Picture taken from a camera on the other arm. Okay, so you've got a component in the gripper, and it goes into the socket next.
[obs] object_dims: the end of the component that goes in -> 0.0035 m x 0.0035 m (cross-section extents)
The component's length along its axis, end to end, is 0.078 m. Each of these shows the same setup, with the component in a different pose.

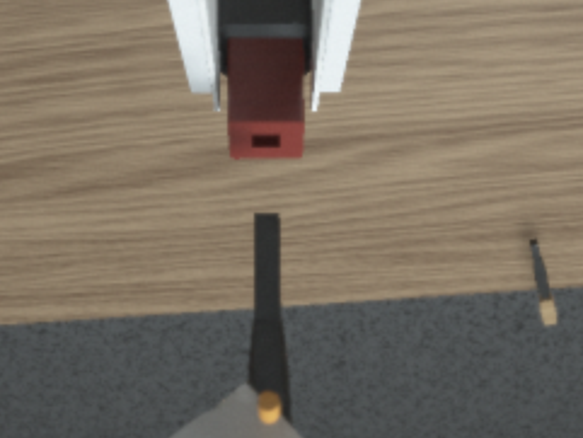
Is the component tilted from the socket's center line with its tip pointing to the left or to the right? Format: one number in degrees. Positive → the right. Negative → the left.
0.0
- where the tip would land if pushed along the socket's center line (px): (266, 141)

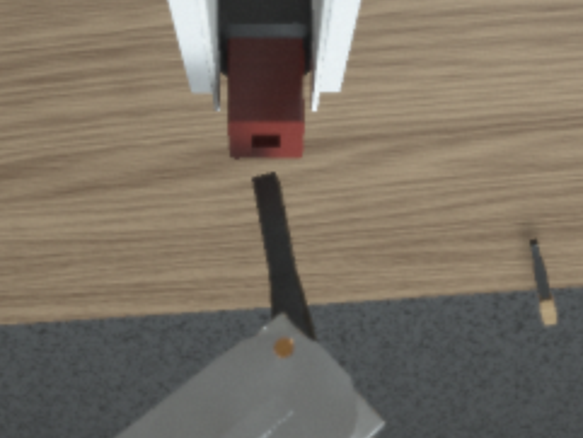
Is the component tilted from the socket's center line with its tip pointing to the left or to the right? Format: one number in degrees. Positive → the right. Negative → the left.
-8.9
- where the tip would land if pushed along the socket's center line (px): (265, 152)

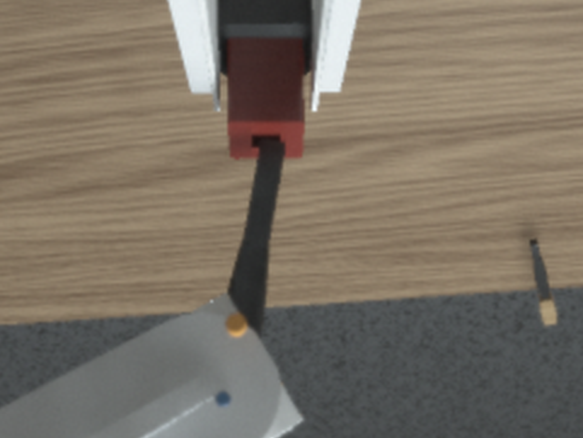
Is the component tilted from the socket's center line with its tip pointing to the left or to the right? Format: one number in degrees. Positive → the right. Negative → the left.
10.1
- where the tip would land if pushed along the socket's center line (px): (273, 140)

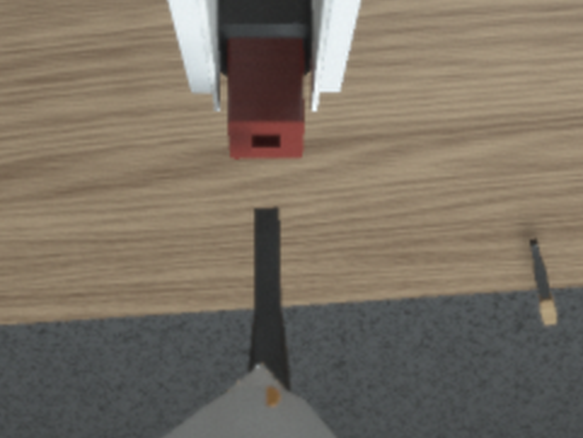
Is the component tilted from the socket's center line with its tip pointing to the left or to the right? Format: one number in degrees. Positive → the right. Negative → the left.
-0.2
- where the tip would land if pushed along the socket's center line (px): (266, 140)

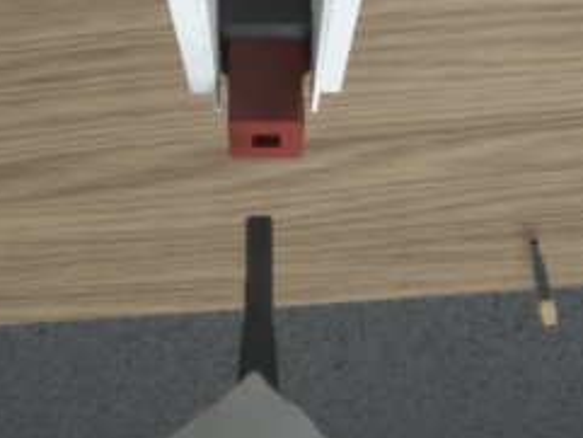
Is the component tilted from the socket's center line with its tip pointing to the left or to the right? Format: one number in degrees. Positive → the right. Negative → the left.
0.9
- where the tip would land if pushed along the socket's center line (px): (259, 143)

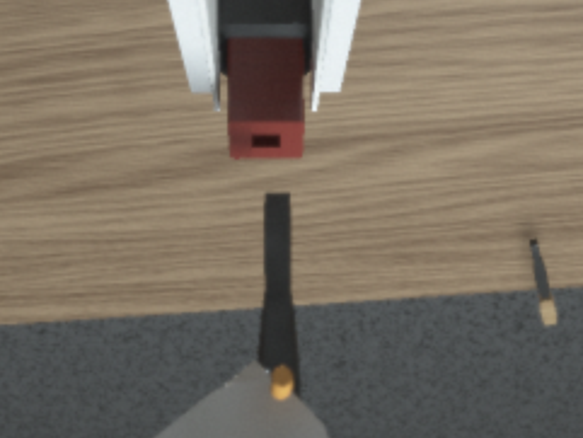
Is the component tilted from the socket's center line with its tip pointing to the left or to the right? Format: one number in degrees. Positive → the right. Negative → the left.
0.5
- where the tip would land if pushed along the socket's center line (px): (276, 142)

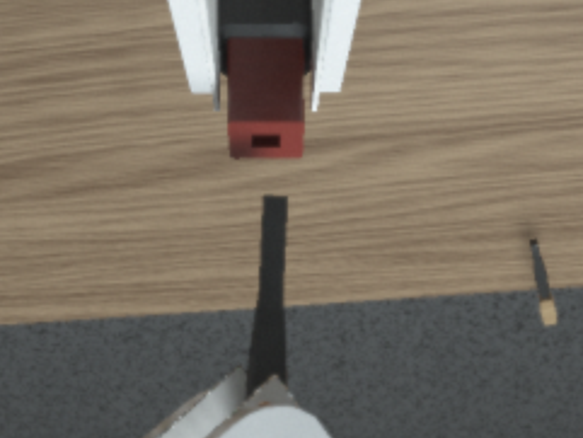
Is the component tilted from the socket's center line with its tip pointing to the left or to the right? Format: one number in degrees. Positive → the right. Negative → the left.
3.4
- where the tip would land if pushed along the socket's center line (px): (274, 144)

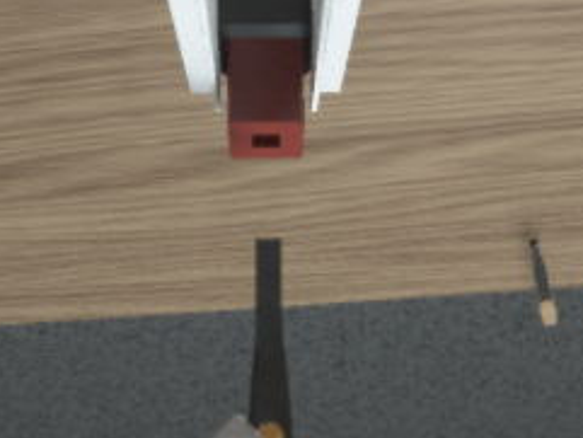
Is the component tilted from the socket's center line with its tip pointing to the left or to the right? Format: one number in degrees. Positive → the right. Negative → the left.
-0.1
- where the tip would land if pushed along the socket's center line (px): (267, 141)
